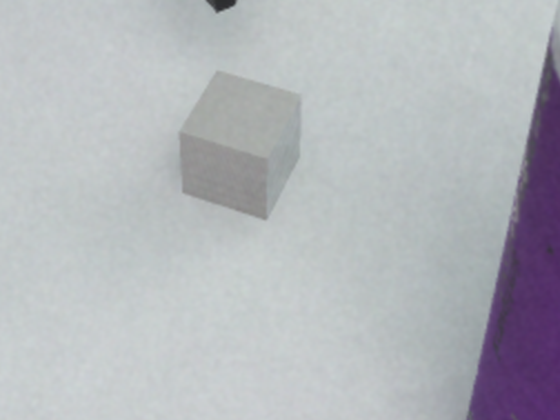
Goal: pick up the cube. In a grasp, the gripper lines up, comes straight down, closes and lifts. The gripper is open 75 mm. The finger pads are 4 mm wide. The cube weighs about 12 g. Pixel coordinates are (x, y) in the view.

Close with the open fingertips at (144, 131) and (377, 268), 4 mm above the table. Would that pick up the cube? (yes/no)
yes
